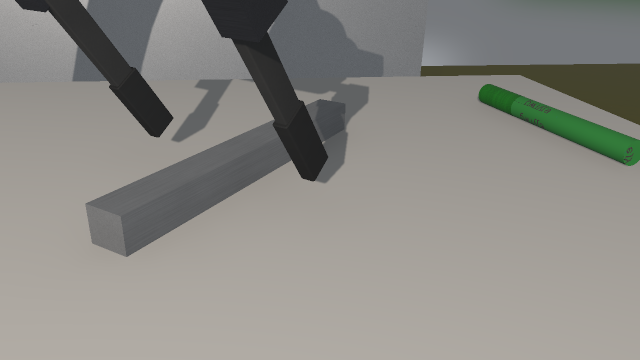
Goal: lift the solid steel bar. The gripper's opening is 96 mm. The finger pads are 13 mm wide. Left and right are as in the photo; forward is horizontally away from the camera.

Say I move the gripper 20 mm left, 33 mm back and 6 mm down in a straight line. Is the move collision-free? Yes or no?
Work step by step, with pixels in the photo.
Path of the gripper's tip: (231, 145) to (178, 180)
Height above the table: 16 mm to 10 mm
Nothing is in the way.
Answer: Yes
